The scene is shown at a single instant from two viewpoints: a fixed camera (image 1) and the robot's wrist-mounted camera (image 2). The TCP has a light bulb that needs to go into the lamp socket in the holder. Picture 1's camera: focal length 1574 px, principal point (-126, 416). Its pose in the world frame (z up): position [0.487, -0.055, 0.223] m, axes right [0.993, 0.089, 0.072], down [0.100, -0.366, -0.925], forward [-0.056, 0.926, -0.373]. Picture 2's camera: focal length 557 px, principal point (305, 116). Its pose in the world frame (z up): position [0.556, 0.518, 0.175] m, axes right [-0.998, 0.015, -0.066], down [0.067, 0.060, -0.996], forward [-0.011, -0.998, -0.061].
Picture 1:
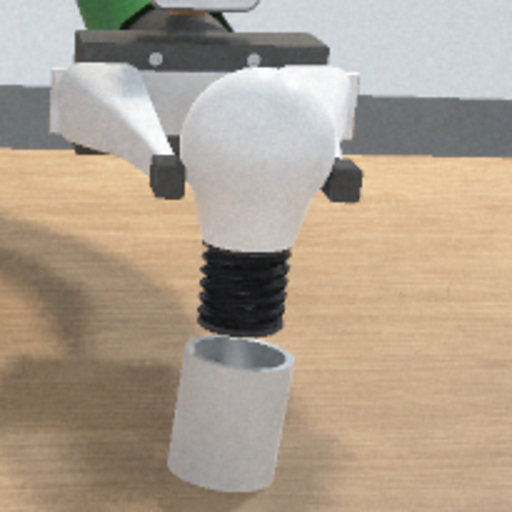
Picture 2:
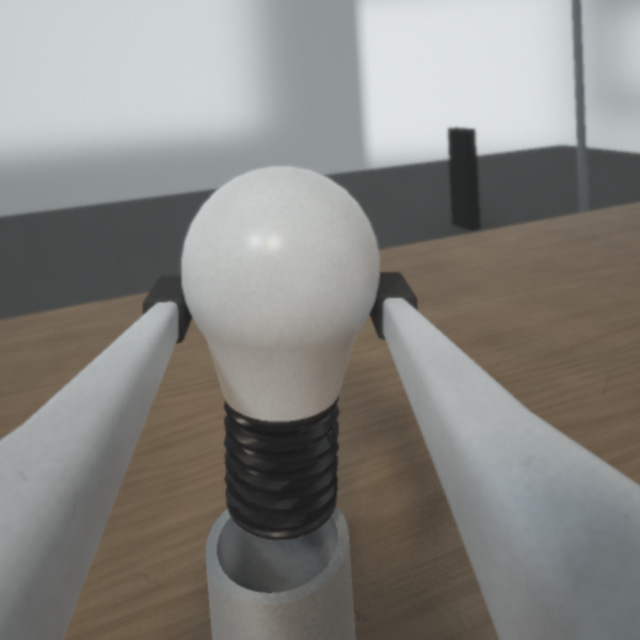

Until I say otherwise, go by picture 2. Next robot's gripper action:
Swing the light bulb's tail end 4 deg left, pivoting on its bottom. Move the light bulb 2 mm left and 1 mm toward the camera. Then guide it straight in.

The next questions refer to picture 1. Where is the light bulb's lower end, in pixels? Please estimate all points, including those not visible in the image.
(239, 325)

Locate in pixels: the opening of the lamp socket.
(239, 352)

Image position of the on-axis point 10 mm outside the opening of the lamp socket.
(245, 321)

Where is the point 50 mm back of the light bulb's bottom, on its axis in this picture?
(255, 158)

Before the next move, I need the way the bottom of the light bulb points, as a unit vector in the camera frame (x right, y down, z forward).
[-0.01, 0.93, 0.37]

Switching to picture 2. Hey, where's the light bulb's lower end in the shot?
(282, 498)

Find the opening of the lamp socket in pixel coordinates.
(277, 537)

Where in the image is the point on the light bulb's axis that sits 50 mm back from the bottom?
(281, 281)

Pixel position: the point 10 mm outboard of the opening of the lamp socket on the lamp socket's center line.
(274, 495)

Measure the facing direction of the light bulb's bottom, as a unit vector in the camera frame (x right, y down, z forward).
[0.00, 1.00, 0.05]

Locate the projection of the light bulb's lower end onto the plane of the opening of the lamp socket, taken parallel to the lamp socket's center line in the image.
(284, 534)

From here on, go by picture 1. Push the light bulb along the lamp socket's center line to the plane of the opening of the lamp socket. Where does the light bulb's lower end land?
(234, 352)
